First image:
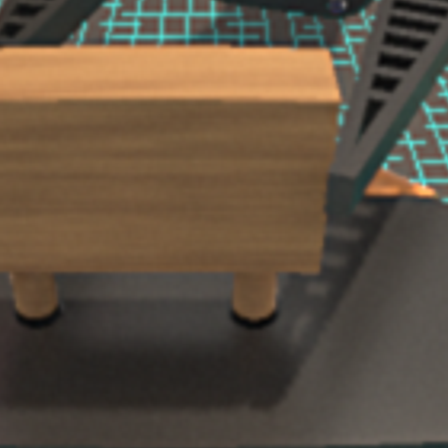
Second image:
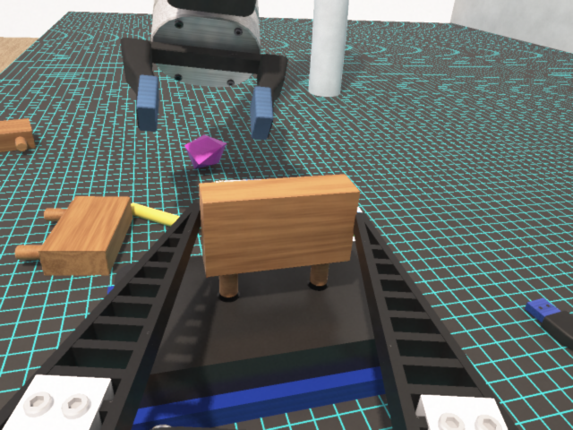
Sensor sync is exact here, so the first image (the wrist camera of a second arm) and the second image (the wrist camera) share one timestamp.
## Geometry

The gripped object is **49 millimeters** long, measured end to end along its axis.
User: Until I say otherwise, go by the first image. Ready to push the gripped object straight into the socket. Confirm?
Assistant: Yes. It's lined up and straight, so guide it straight in.

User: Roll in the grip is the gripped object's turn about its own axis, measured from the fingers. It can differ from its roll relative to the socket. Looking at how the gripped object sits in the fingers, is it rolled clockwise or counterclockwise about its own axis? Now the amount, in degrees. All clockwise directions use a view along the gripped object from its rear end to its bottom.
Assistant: Counterclockwise, 15.8°
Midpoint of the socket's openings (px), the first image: (145, 310)
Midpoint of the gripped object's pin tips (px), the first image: (144, 304)
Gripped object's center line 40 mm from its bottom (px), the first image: (133, 120)
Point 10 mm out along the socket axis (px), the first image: (142, 271)
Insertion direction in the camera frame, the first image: [-0.08, 0.72, 0.69]
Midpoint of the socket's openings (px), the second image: (274, 289)
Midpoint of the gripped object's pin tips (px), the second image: (274, 286)
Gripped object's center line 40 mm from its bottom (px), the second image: (278, 207)
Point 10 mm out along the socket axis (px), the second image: (275, 271)
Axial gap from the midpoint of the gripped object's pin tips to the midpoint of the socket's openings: 2 mm
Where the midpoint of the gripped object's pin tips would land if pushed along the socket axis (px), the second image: (274, 289)
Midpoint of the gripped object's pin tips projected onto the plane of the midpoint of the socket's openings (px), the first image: (145, 310)
